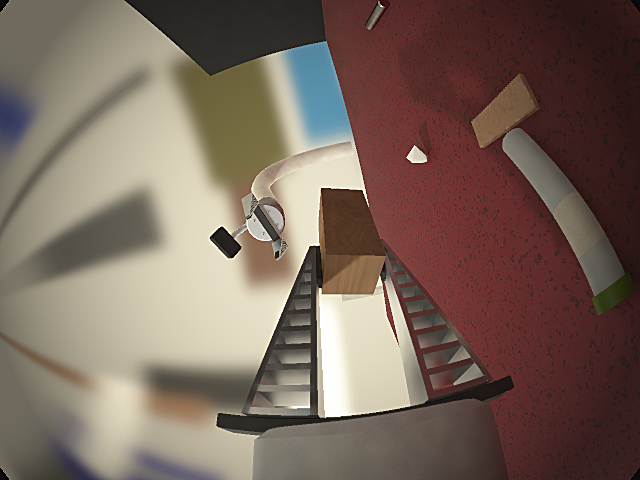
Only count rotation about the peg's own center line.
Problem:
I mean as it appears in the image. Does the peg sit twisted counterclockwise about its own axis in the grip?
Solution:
No
